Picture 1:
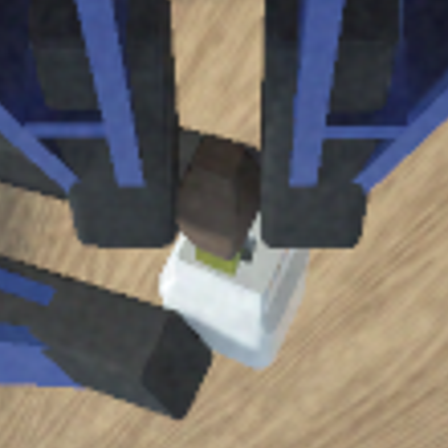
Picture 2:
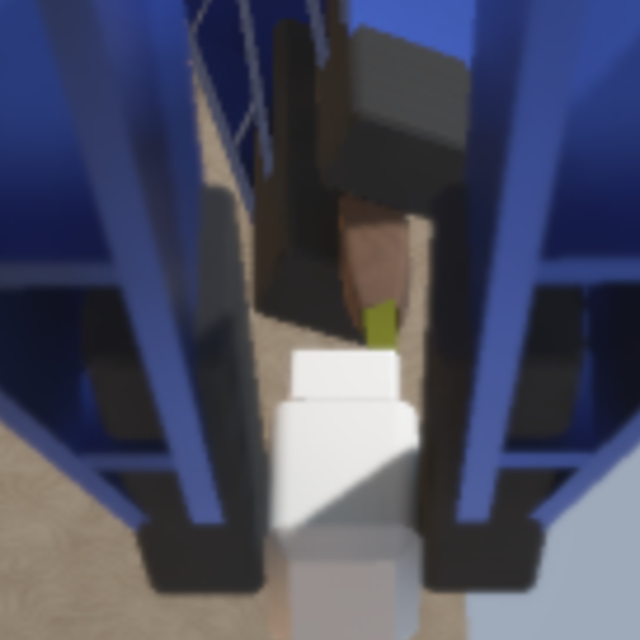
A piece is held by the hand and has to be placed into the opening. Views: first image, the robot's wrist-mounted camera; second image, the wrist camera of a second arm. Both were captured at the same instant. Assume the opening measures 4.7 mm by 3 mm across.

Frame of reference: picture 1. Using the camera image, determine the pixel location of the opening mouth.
(235, 242)
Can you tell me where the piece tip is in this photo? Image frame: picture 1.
(220, 258)
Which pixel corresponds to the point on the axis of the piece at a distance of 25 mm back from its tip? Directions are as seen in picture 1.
(218, 157)
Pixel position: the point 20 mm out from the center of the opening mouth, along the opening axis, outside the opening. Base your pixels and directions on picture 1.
(236, 172)
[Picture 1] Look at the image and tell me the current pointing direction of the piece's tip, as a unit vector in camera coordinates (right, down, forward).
[0.02, 0.38, 0.92]
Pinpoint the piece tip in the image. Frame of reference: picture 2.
(382, 362)
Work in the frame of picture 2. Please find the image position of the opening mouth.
(343, 393)
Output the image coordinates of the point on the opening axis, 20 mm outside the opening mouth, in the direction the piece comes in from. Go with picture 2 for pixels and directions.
(344, 248)
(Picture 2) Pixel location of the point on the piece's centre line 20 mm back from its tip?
(373, 218)
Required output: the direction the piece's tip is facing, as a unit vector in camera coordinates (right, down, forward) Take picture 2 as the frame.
[0.03, 0.72, -0.69]
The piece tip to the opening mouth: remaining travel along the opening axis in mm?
3.9 mm
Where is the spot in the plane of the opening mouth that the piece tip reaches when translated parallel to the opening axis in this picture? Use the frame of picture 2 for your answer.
(383, 393)
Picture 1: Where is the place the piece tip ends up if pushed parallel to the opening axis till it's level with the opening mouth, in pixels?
(221, 270)
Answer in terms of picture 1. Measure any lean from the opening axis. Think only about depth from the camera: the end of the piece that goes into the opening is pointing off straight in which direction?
Toward the camera
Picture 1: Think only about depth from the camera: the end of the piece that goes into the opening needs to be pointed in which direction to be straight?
Away from the camera
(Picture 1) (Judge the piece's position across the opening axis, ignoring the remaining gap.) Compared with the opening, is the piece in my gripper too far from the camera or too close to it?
It's too close to the camera.
